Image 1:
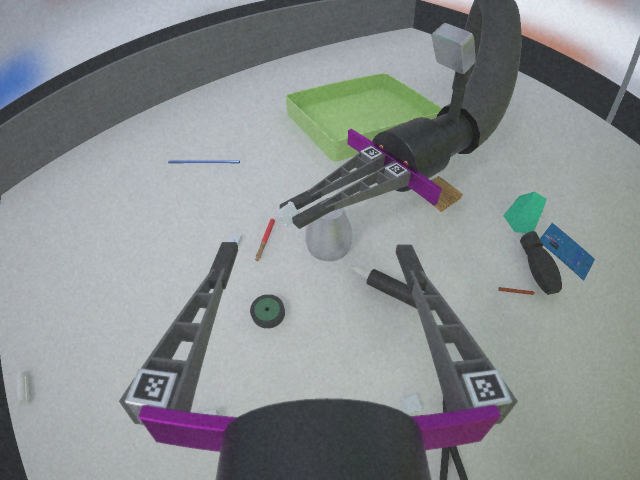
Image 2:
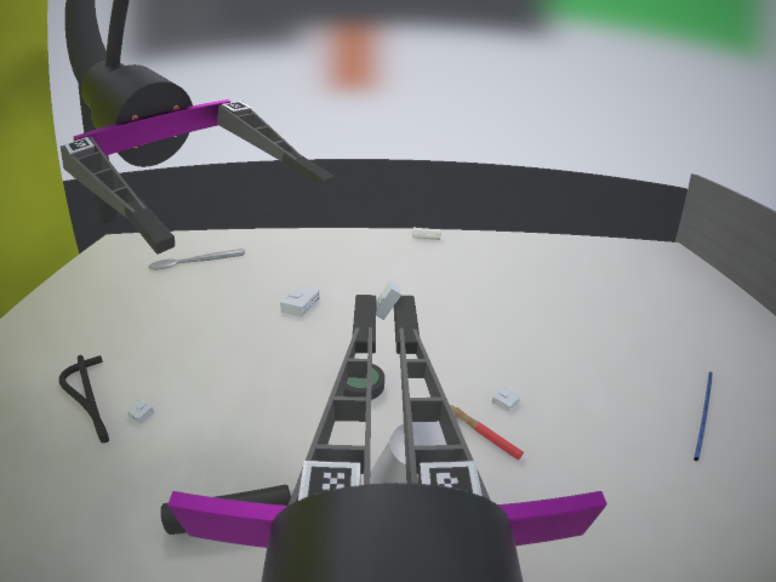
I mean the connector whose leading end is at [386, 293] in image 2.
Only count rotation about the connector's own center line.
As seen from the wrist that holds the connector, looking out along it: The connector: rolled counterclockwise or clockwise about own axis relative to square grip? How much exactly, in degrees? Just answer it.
31° clockwise

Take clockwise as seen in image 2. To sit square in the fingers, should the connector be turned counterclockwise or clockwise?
counterclockwise

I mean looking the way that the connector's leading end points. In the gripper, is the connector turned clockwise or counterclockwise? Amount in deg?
31° clockwise
